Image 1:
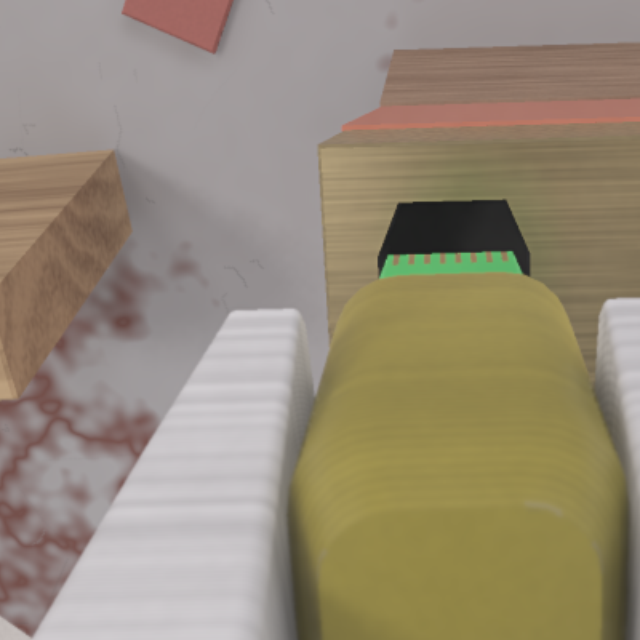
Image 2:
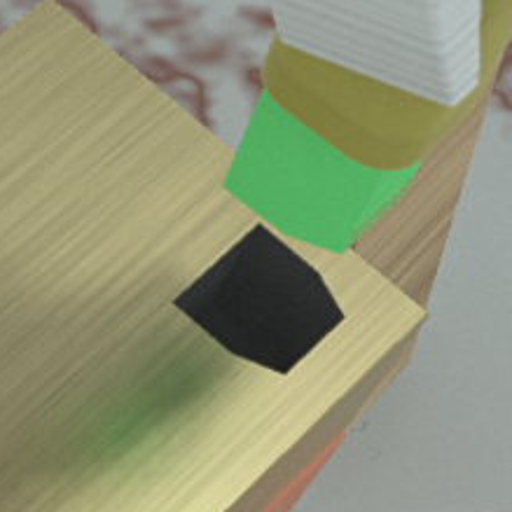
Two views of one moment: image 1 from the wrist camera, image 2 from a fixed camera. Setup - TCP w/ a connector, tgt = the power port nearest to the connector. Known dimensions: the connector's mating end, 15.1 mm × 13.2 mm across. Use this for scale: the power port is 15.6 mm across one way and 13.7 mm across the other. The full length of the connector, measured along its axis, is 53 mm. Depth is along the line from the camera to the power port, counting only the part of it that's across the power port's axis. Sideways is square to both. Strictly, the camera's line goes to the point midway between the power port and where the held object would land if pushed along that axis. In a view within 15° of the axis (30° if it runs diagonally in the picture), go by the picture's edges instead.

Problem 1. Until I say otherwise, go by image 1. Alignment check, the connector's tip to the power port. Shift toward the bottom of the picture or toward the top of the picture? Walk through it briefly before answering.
Tip at (452, 327), power port at (454, 268)
Gap along the axis ≈ 20.3 mm
Pushed straight in, it lands at (458, 285)
Its miss has a component of 17.1 px toward the bottom of the picture
Scale that way ≈ 9.66 px/mm
Offset = 17.1 / 9.66 = 1.8 mm
Final answer: Up
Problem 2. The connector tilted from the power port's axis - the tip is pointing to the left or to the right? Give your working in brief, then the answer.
Tip at (452, 327)
50 mm back along its center line: (460, 609)
If it were straight, that would be at (422, 546)
The difference has a component of 37.9 px to the right
At about 20.52 px/mm, that's 37.9 / 20.52 = 1.8 mm
Its back end leans asin(1.8 / 50) = 2° that way, so its tip points to the left
Final answer: Left
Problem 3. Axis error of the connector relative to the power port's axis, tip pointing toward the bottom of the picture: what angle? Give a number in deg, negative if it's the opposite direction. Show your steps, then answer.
Tip at (452, 327)
50 mm back along its center line: (460, 609)
If it were straight, that would be at (422, 546)
The difference has a component of 63.3 px toward the bottom of the picture
At about 18.91 px/mm, that's 63.3 / 18.91 = 3.3 mm
Its back end leans asin(3.3 / 50) = 4° that way, so its tip points toward the top of the picture
Final answer: -4
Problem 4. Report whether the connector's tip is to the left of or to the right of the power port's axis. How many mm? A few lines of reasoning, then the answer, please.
Tip at (452, 327), power port at (454, 268)
Gap along the axis ≈ 20.3 mm
Pushed straight in, it lands at (458, 285)
Its miss has a component of 4.1 px to the right
Scale that way ≈ 9.72 px/mm
Offset = 4.1 / 9.72 = 0.4 mm
Final answer: Right, 0.4 mm
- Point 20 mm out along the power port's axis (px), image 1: (447, 306)
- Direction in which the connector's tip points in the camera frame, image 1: [0.00, -0.36, 0.93]
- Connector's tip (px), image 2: (318, 186)
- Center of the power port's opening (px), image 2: (265, 303)
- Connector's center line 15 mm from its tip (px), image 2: (363, 93)
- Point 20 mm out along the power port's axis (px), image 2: (333, 197)
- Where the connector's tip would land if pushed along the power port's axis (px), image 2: (250, 294)
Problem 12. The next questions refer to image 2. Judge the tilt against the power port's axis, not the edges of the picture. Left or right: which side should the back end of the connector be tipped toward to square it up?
Right
